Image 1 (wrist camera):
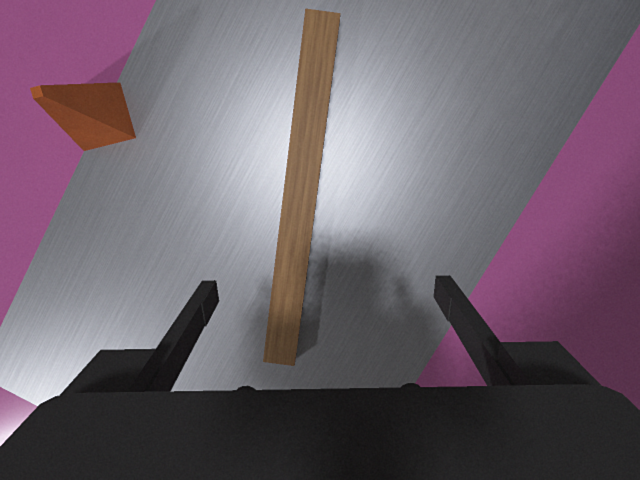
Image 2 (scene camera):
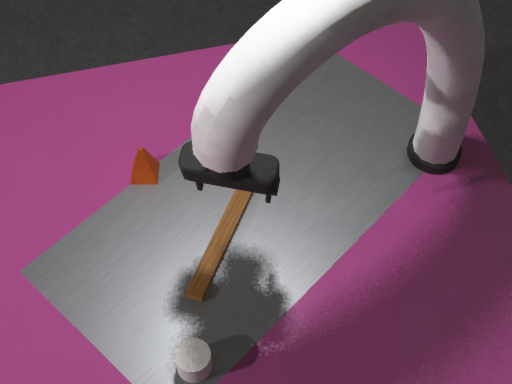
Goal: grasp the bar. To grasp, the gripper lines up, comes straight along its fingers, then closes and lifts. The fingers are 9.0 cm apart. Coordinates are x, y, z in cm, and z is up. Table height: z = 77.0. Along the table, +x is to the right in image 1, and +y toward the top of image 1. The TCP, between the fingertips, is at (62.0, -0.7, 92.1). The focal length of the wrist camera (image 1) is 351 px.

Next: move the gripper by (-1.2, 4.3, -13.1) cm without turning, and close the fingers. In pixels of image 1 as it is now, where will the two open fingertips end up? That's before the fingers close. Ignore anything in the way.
(251, 194) and (367, 191)

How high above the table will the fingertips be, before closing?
2.0 cm

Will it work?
No
